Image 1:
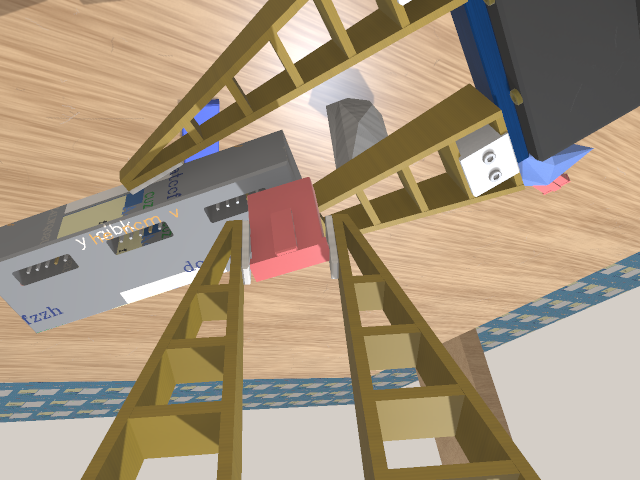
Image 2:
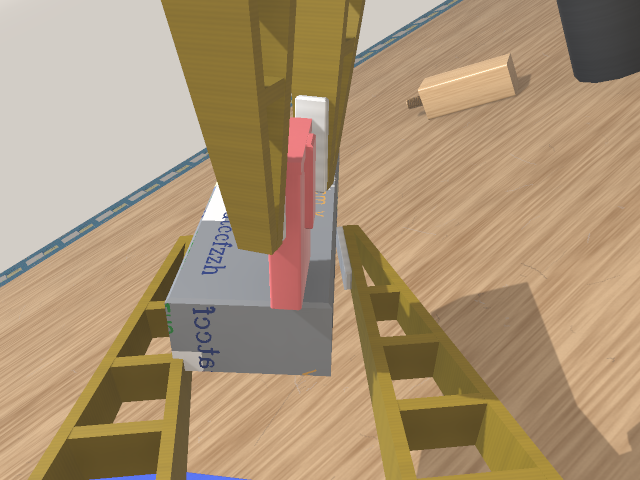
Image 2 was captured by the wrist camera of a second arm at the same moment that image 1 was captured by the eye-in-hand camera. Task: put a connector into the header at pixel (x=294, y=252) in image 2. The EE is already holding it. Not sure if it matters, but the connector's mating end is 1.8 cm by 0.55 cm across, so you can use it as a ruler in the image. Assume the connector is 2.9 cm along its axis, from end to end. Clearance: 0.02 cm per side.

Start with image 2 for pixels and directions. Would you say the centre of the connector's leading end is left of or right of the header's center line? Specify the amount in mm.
left, 1 mm

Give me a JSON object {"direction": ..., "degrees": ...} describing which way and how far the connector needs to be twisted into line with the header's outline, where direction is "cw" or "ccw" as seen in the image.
{"direction": "ccw", "degrees": 2}

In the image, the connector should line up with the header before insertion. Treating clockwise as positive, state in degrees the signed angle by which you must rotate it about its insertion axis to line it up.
-2°

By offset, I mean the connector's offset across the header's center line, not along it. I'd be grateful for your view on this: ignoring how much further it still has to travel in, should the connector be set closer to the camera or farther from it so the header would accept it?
farther

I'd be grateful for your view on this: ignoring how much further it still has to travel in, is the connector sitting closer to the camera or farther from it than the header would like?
closer

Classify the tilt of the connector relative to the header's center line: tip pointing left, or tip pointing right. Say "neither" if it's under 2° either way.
neither

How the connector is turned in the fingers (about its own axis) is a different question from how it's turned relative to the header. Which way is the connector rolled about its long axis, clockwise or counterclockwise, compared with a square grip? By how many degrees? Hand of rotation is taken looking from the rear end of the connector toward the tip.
counterclockwise, 15°

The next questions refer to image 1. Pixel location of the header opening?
(237, 205)

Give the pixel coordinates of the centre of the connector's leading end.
(280, 193)

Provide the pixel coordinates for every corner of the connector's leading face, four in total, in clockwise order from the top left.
(246, 194), (309, 175), (314, 191), (253, 209)

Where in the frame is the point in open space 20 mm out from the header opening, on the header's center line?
(240, 252)

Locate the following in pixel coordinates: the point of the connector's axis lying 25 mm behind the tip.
(289, 252)

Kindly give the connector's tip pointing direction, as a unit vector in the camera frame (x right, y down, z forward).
[-0.12, -0.64, 0.76]

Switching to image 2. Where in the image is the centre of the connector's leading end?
(291, 281)

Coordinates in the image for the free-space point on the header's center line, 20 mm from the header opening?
(292, 163)

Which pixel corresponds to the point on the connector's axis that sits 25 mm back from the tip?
(289, 158)

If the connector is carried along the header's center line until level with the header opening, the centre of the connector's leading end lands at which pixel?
(291, 288)

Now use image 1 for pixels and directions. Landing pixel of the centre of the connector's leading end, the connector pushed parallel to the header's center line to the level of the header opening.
(280, 189)

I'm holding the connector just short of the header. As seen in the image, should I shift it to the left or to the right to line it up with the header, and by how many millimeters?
To the left, 12 mm

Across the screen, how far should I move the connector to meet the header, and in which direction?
12 mm to the left
